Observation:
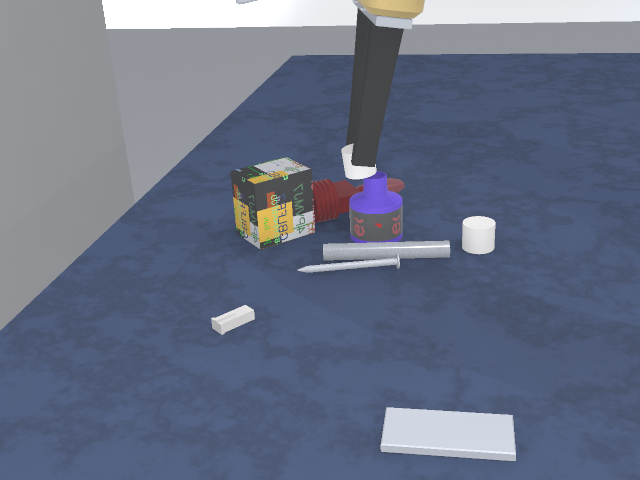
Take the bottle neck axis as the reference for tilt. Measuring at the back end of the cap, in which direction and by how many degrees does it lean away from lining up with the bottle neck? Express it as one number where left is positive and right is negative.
+7°
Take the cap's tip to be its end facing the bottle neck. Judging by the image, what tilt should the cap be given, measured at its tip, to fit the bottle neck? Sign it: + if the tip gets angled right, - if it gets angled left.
-7°
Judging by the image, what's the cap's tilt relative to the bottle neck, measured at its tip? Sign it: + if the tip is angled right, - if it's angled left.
7°
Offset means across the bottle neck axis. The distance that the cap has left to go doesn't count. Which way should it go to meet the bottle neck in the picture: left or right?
Right
